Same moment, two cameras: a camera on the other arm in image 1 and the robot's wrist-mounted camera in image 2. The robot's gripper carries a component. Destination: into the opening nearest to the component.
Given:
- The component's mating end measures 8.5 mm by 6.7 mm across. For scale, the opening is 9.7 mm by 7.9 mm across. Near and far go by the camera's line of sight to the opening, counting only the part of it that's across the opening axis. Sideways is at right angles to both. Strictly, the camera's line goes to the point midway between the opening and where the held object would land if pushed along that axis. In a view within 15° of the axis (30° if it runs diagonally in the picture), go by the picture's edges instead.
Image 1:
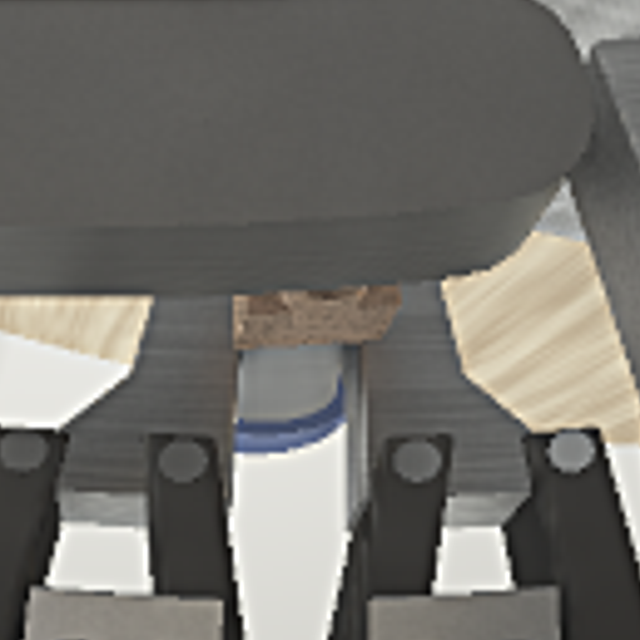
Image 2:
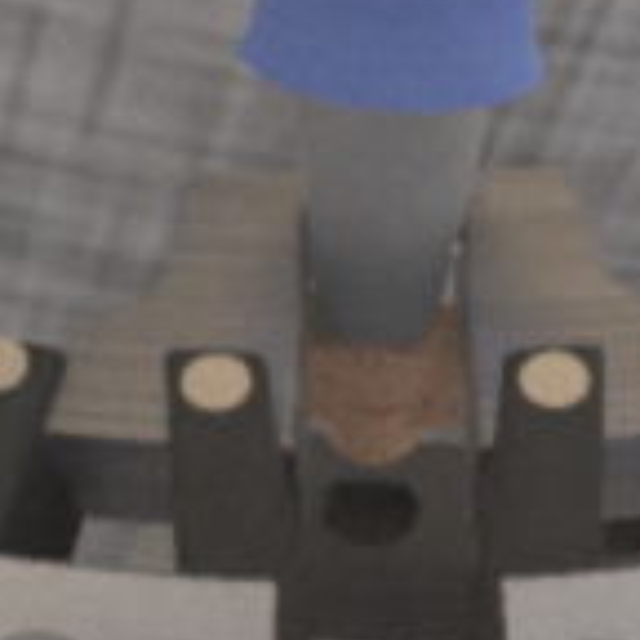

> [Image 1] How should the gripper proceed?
It's lined up and straight, so guide it straight in.
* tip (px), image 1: (330, 261)
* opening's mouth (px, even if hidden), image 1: (354, 200)
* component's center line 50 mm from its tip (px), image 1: (270, 400)
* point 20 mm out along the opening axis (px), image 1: (321, 281)
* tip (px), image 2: (372, 430)
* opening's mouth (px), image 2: (369, 504)
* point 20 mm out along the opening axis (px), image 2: (374, 399)
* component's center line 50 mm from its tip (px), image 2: (392, 22)
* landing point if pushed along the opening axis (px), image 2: (368, 504)
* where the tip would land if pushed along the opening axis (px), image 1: (355, 200)
